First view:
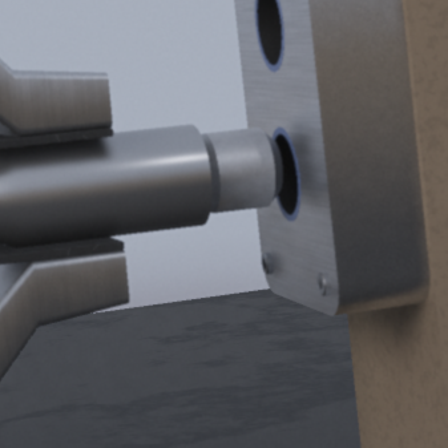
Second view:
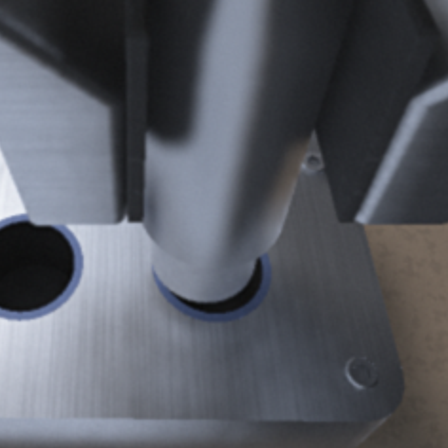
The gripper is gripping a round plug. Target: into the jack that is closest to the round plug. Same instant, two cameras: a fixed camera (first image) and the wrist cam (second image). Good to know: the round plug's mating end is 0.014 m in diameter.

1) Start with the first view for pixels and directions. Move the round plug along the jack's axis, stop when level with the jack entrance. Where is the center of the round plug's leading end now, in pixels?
(283, 164)
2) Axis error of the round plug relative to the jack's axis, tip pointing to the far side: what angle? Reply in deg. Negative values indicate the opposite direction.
2
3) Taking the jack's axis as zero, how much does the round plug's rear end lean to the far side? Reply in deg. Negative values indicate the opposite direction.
-2
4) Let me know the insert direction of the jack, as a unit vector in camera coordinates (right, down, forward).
[0.98, -0.12, 0.16]
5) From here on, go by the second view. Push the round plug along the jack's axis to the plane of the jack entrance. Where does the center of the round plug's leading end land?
(199, 268)
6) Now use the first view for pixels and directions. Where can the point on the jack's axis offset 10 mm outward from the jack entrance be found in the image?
(230, 181)
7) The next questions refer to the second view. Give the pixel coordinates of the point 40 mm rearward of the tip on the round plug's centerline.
(236, 45)
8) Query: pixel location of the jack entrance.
(211, 265)
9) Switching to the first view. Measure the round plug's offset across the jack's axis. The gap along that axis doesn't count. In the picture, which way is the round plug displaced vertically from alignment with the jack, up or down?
Up
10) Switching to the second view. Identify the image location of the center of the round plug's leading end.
(200, 261)
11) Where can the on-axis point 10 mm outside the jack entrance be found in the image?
(219, 229)
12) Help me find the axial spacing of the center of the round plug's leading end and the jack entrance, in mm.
2 mm
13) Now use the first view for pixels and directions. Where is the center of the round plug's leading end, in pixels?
(273, 165)
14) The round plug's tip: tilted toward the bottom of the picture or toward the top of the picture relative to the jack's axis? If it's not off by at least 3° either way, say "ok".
ok
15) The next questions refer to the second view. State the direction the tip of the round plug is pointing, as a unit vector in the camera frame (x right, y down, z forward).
[0.03, 0.66, 0.75]
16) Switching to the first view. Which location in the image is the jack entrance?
(285, 174)
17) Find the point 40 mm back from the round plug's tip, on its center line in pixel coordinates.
(49, 191)
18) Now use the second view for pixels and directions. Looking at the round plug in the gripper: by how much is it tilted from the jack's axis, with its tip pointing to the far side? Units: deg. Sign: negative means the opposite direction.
-2
